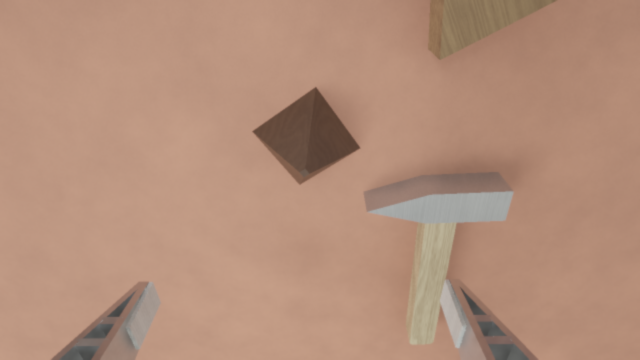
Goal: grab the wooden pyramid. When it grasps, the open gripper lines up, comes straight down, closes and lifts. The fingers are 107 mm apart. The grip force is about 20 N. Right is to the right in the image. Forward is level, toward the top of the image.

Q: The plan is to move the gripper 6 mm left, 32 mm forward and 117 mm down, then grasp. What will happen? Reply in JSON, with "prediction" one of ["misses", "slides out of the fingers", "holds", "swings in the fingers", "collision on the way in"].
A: {"prediction": "misses"}
